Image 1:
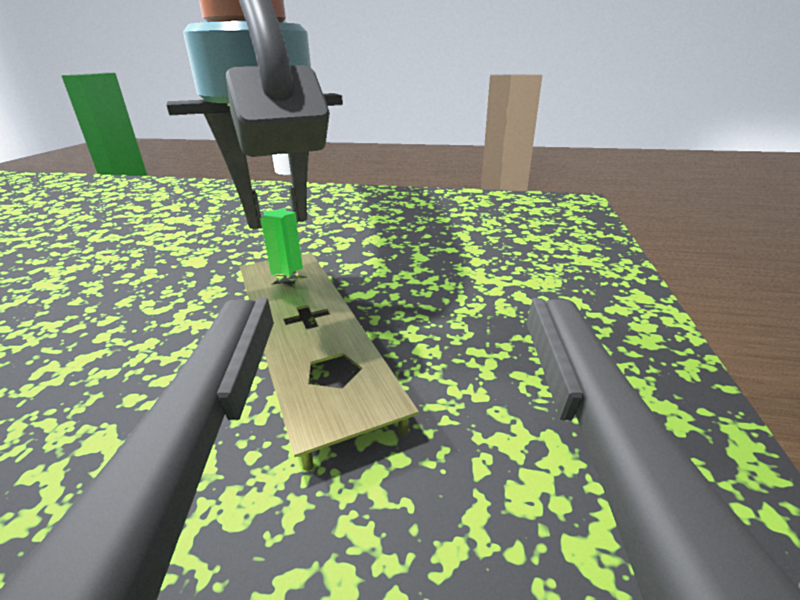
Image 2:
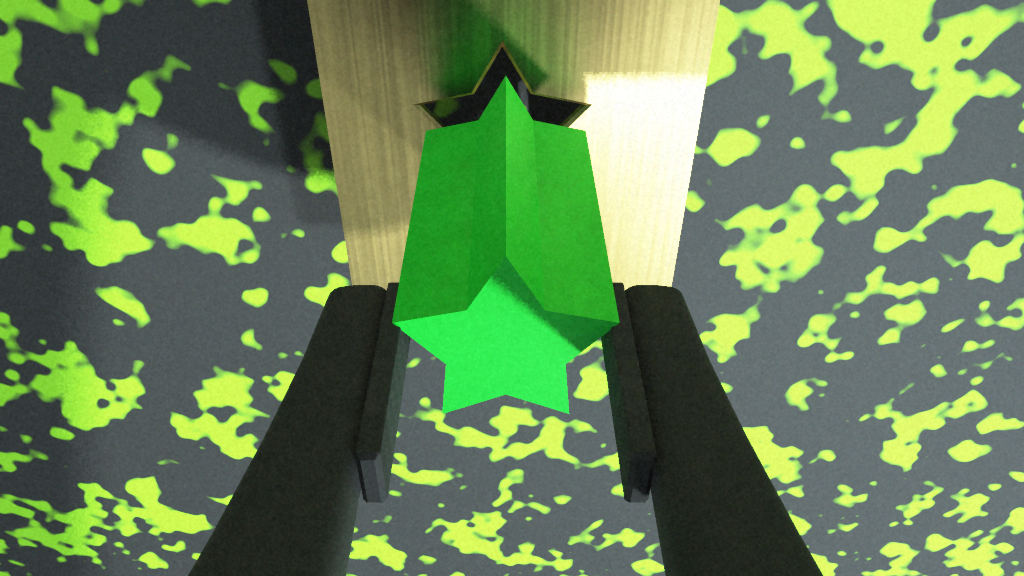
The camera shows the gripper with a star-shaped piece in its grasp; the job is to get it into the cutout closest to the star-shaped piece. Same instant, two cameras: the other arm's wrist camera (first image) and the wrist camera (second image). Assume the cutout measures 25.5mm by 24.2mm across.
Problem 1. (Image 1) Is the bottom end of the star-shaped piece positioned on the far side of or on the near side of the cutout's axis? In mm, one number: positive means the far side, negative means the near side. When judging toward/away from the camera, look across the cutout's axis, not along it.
0.2
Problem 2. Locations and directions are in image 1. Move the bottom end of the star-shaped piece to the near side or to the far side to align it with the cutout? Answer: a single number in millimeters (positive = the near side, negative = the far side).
0.2
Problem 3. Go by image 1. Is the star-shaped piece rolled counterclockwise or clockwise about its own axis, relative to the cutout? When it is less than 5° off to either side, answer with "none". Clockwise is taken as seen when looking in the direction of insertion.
none
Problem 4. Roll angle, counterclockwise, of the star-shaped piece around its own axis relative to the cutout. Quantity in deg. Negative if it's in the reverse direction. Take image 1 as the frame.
0.0
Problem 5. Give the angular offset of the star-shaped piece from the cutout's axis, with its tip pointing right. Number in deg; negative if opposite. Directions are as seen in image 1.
-0.3
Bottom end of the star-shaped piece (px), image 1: (286, 269)
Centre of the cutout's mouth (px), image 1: (288, 278)
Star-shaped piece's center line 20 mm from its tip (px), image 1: (282, 244)
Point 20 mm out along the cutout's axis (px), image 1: (284, 253)
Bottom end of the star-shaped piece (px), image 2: (505, 153)
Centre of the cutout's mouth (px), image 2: (502, 131)
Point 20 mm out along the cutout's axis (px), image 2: (502, 198)
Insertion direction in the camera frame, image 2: [0.00, -0.62, 0.79]
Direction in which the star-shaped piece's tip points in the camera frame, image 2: [0.00, -0.62, 0.79]
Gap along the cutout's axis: 6.9 mm
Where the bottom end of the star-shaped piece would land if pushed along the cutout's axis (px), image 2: (505, 132)
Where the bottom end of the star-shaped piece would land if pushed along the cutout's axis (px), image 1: (287, 278)
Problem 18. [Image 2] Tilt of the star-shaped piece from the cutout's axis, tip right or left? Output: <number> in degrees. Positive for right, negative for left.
0.3
